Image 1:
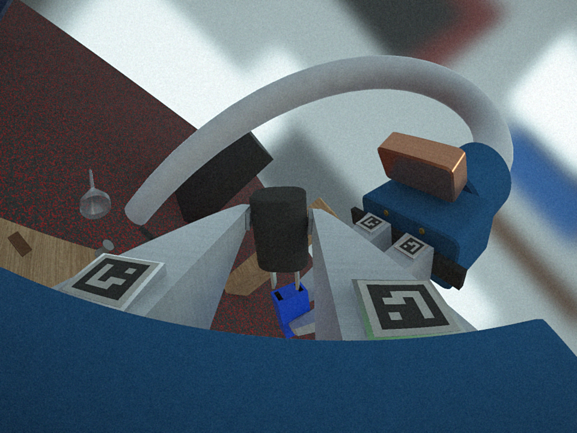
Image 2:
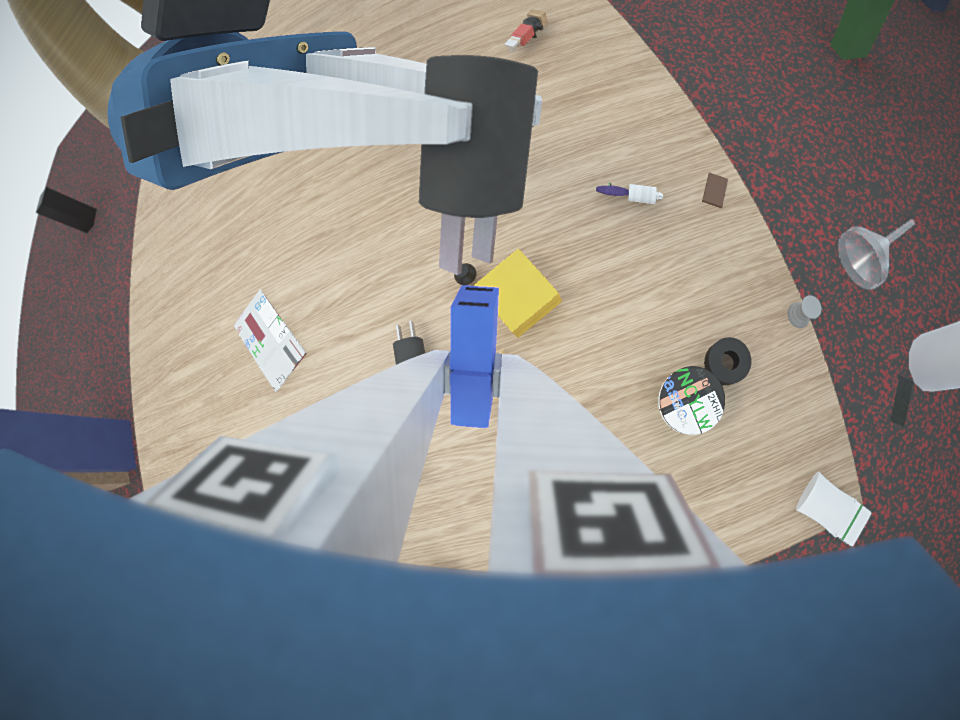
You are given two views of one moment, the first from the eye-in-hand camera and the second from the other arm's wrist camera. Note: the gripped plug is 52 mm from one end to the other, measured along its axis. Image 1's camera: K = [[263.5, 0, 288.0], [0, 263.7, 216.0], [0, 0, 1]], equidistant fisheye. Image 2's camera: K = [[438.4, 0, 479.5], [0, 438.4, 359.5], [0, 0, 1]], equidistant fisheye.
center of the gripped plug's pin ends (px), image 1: (286, 286)
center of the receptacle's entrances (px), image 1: (288, 291)
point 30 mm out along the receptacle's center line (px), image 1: (280, 249)
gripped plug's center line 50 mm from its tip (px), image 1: (278, 197)
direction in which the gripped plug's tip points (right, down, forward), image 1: [0.07, 0.92, 0.39]
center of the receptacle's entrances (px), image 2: (476, 296)
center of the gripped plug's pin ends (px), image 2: (466, 265)
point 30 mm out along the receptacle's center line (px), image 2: (480, 180)
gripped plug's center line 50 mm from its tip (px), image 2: (482, 69)
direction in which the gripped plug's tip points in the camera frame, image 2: [-0.08, 0.84, 0.54]
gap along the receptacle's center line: 7.6 mm
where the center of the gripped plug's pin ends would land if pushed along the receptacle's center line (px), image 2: (465, 293)
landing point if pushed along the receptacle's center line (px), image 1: (288, 296)
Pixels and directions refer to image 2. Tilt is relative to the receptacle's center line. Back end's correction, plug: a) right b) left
b
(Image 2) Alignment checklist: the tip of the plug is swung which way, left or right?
left
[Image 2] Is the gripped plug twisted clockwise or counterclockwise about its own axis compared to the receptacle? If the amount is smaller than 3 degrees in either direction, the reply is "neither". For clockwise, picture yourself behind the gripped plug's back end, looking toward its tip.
clockwise
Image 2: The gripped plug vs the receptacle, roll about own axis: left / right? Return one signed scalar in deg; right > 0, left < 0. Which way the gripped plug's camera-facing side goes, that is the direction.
-33.1
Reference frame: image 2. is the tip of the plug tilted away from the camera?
yes
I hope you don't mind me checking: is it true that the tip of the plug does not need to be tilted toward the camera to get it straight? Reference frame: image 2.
No
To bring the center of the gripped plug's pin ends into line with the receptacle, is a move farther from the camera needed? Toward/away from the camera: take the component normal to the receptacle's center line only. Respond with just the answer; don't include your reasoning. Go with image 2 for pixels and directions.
no
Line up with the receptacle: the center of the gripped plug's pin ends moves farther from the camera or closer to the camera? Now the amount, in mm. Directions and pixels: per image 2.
closer, 2.1 mm
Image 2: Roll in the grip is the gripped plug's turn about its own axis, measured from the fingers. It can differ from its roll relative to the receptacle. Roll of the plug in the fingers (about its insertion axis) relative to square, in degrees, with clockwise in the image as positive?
5.4°
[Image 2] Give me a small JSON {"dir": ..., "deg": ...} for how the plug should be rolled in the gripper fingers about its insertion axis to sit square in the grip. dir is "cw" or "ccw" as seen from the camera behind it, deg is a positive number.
{"dir": "ccw", "deg": 5.4}
